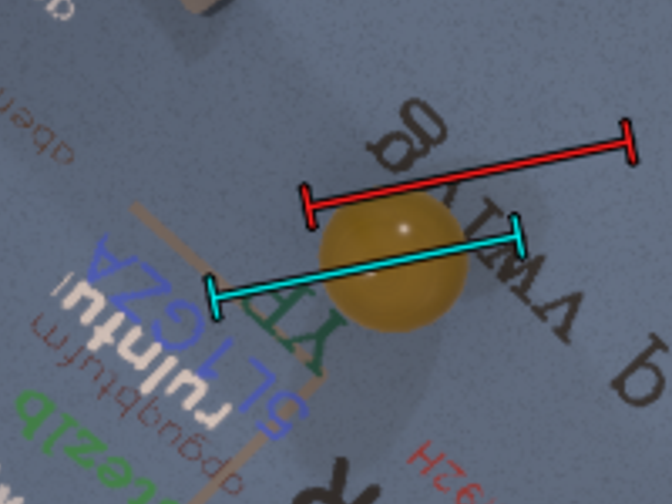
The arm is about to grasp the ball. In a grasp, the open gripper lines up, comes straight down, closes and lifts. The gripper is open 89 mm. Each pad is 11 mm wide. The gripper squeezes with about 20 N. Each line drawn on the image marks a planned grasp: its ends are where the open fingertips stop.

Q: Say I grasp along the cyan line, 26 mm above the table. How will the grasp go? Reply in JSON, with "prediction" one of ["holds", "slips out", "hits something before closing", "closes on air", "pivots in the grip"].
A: {"prediction": "holds"}
